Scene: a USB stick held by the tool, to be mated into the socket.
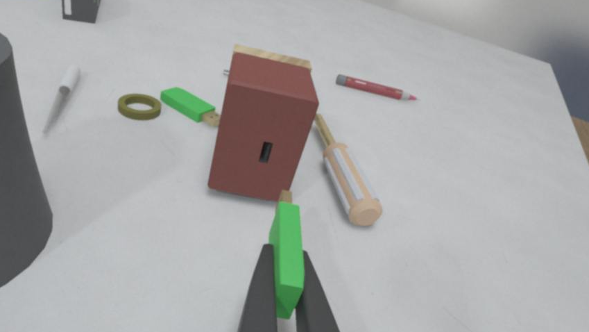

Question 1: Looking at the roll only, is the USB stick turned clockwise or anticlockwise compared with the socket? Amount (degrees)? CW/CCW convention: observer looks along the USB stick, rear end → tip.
0°

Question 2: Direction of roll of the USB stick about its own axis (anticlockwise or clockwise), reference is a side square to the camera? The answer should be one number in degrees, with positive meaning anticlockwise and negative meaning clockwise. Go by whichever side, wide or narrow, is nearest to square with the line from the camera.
-16

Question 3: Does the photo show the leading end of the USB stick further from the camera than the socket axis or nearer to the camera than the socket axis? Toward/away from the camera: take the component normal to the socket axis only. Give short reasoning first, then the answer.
Tip at (283, 201), socket at (265, 152)
Gap along the axis ≈ 33.1 mm
Pushed straight in, it lands at (280, 159)
Its miss has a component of 7.2 px further from the camera
Scale that way ≈ 1.67 px/mm
Offset = 7.2 / 1.67 = 4.3 mm
Answer: further

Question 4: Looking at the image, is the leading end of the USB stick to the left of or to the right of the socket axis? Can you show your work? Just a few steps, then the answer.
Tip at (283, 201), socket at (265, 152)
Gap along the axis ≈ 33.1 mm
Pushed straight in, it lands at (280, 159)
Its miss has a component of 14.5 px to the right
Scale that way ≈ 1.99 px/mm
Offset = 14.5 / 1.99 = 7.3 mm
Answer: right

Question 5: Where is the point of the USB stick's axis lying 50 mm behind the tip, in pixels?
(285, 298)

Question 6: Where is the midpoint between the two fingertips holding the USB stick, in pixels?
(282, 252)

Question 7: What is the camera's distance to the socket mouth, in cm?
19.1 cm

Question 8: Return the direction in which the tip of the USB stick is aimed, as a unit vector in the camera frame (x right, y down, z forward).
[0.05, -0.54, 0.84]

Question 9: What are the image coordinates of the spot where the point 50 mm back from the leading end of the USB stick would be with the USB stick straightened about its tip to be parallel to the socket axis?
(290, 300)

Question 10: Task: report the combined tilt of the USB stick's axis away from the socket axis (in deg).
2°
